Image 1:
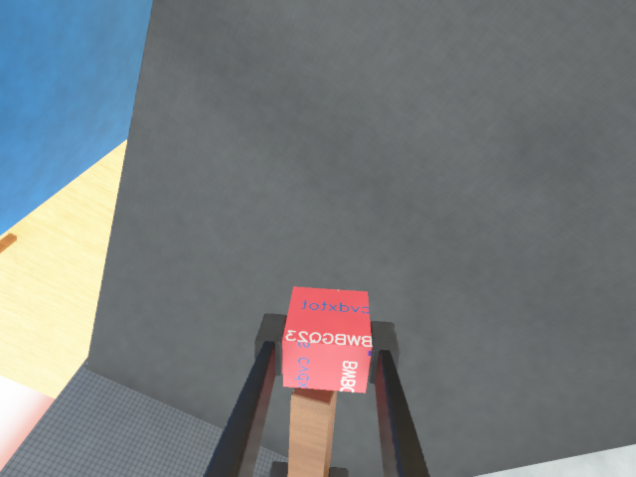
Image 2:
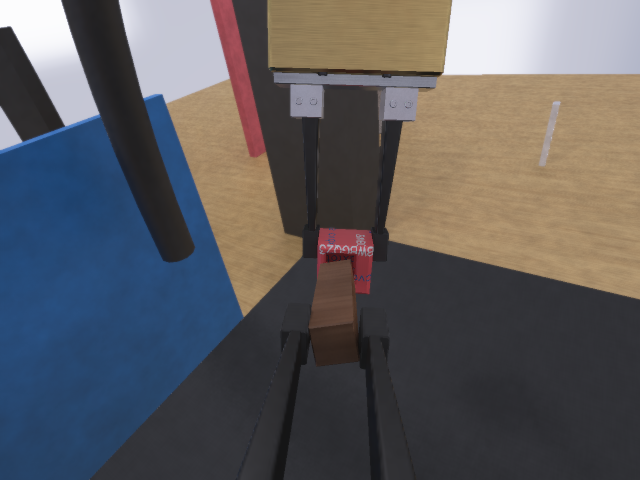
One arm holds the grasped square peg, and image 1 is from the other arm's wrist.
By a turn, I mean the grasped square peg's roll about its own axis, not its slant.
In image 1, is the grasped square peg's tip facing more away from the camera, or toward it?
Toward
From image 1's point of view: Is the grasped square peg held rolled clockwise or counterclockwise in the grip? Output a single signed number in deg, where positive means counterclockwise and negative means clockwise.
-12
